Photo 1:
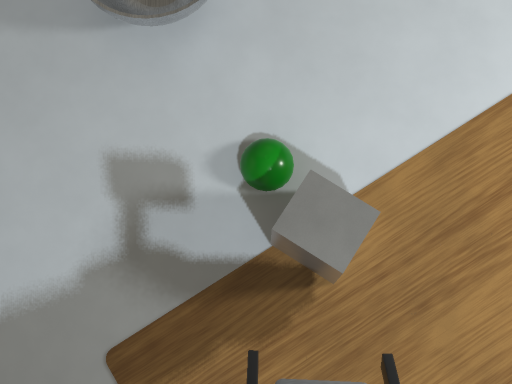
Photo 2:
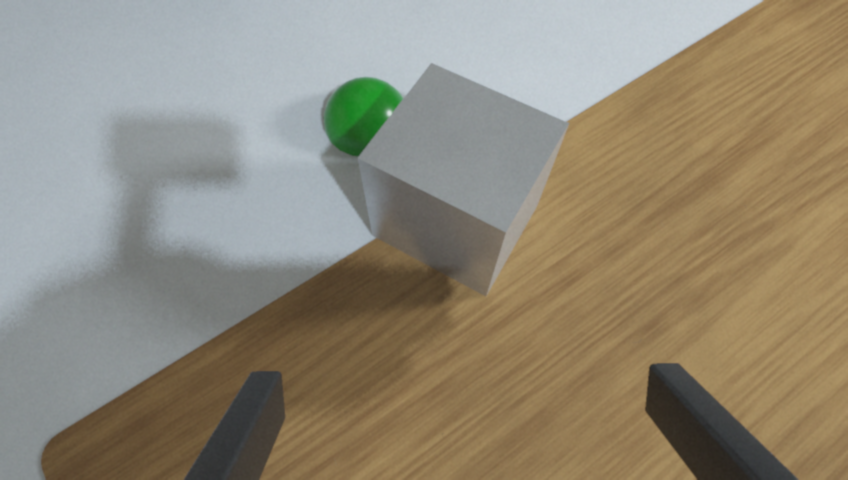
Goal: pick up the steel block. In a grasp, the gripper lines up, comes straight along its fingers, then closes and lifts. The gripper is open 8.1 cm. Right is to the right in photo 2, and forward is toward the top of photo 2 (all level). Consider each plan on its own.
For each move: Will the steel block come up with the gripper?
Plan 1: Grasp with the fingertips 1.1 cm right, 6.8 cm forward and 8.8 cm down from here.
No
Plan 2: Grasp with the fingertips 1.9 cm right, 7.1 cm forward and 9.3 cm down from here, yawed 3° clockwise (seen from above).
No
